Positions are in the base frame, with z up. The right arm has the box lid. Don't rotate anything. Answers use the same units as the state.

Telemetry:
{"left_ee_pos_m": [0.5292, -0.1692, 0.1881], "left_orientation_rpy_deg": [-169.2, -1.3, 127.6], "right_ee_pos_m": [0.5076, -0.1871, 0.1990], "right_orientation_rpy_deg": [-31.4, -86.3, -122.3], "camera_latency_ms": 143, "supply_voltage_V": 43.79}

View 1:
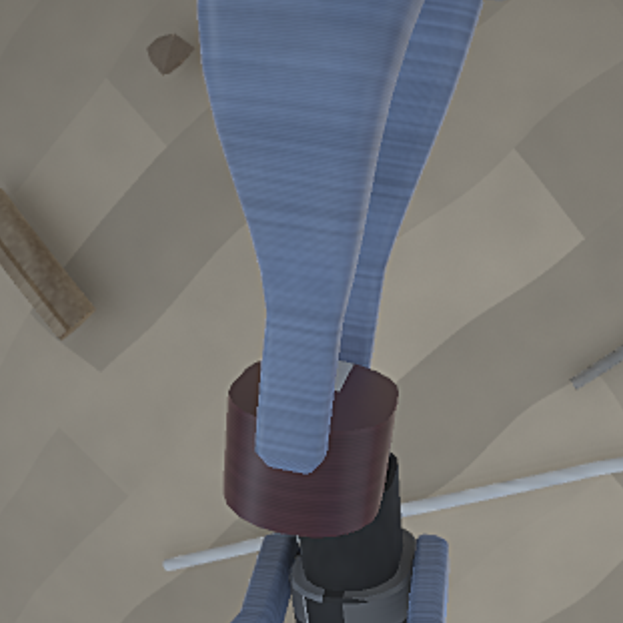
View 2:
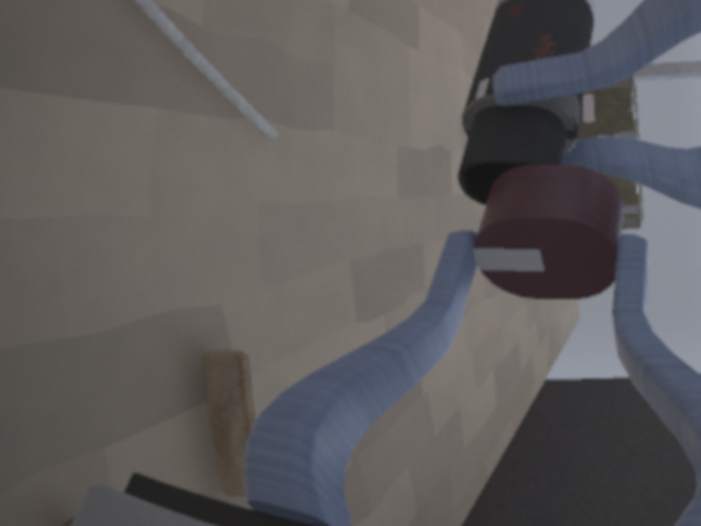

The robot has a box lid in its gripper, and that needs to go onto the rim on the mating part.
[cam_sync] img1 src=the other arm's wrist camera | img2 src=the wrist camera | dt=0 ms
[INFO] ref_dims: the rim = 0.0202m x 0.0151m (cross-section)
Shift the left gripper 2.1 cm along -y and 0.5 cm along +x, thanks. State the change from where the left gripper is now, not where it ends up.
[0.0050, -0.0210, 0.0000]
